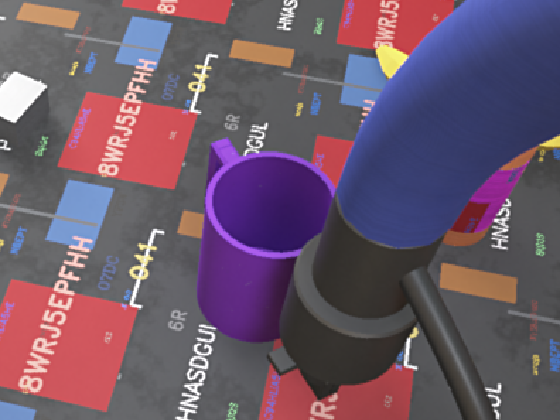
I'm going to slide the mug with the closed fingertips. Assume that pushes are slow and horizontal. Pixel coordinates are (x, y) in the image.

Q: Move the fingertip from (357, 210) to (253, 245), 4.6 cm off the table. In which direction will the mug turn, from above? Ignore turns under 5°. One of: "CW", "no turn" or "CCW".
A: no turn
